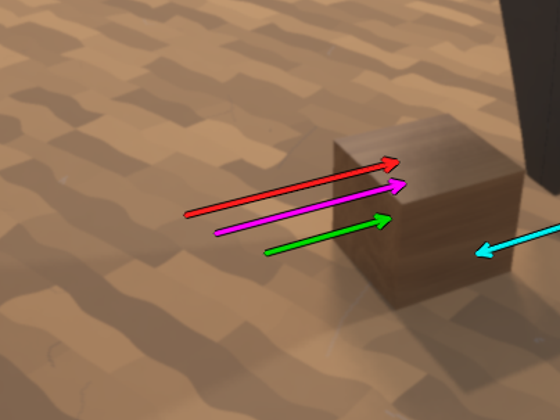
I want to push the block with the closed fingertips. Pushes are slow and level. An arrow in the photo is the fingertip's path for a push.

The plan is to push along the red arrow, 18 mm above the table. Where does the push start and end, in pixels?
From (186, 215) to (396, 162)

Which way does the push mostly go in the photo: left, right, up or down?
right

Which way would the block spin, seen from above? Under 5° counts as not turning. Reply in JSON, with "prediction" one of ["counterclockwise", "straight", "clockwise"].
{"prediction": "clockwise"}
